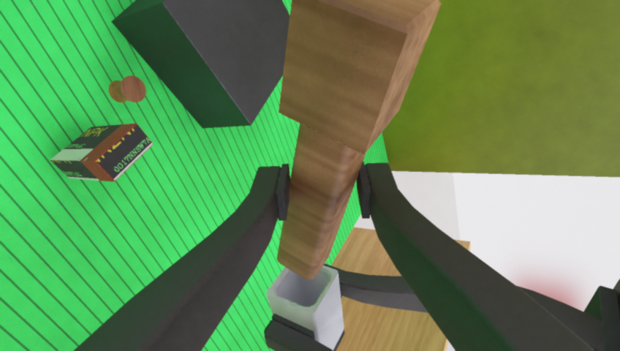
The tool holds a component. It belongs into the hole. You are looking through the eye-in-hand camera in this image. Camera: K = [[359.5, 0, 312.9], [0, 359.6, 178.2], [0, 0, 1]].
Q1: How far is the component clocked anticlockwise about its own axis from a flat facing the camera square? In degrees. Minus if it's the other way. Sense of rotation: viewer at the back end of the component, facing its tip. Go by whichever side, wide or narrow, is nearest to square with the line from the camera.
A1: -18
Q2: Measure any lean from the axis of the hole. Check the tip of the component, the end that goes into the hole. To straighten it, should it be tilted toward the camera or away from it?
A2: Toward the camera
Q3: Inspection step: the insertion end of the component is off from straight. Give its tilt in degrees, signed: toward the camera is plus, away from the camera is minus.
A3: -12°
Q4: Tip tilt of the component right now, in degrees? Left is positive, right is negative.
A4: +14°
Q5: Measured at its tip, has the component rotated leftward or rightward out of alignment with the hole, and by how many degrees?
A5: Leftward, 14°
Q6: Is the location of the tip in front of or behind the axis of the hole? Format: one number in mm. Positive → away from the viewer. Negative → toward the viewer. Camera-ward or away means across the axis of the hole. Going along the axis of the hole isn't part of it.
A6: 3
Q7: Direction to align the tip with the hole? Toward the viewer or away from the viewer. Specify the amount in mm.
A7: toward, 3 mm
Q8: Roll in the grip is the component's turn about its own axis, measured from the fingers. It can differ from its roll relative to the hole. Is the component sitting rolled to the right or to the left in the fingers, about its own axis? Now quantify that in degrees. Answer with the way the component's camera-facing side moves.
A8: left, 29°
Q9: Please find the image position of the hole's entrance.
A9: [302, 282]
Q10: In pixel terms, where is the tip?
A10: [303, 257]
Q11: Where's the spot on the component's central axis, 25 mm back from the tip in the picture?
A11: [313, 218]
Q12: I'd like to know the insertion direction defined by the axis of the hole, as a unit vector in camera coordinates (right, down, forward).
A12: [0.11, 0.81, 0.57]
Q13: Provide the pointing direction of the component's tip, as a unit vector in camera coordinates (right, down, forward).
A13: [-0.17, 0.70, 0.69]
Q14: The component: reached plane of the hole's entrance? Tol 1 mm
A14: no
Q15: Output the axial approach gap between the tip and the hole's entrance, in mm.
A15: 11 mm
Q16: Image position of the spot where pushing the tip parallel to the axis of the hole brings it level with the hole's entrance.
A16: [306, 274]
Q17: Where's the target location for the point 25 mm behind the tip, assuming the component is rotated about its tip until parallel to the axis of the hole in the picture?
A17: [294, 209]
